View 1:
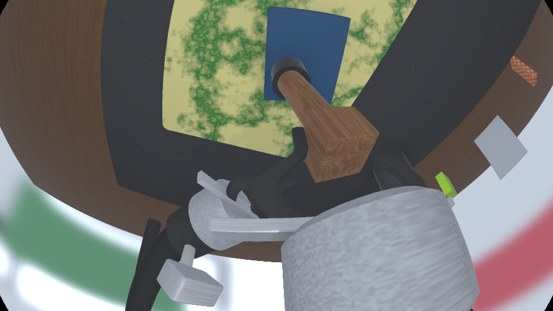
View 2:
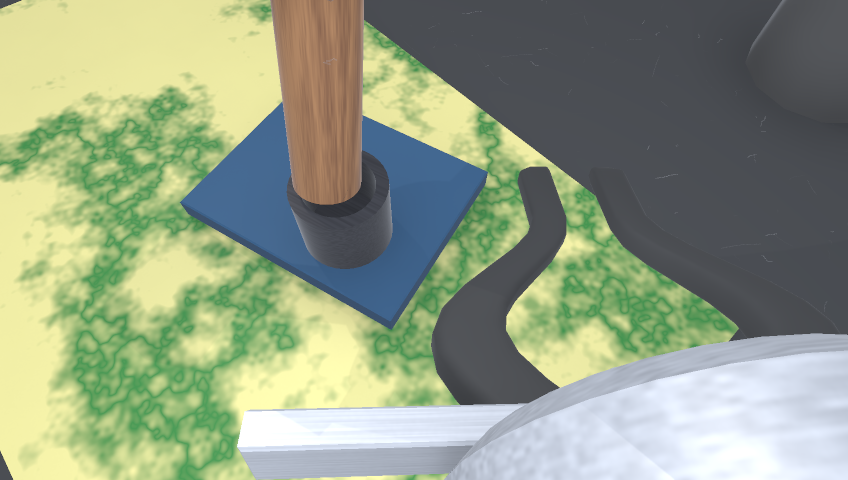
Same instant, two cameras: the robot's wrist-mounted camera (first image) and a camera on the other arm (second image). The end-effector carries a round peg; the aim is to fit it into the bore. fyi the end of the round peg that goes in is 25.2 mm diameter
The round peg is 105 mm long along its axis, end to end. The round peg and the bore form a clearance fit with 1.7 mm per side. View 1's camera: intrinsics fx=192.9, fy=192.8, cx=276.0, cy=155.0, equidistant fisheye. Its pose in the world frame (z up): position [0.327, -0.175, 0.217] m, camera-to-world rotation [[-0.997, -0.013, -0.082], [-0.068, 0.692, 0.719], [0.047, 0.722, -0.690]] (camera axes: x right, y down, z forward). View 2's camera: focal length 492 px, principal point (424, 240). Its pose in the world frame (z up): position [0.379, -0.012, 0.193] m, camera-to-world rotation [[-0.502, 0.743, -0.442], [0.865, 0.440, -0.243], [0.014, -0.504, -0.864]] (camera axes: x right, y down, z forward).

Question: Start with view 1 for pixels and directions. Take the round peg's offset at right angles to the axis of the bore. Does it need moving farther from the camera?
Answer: Yes.
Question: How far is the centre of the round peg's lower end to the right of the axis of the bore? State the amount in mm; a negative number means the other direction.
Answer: -1
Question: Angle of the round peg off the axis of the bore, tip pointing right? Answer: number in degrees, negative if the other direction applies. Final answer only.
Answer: -12
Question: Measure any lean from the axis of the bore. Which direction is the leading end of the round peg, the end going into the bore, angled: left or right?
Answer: left
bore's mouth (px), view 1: (291, 84)
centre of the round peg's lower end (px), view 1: (290, 82)
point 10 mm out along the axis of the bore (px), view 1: (292, 88)
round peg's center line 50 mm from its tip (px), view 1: (311, 108)
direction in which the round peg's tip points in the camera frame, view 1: [-0.27, -0.69, 0.67]
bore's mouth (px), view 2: (338, 185)
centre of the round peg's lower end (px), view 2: (327, 181)
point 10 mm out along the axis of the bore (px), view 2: (334, 169)
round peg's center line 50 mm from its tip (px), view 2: (320, 54)
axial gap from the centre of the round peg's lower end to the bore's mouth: 3 mm
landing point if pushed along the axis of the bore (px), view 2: (328, 185)
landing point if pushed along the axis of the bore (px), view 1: (289, 81)
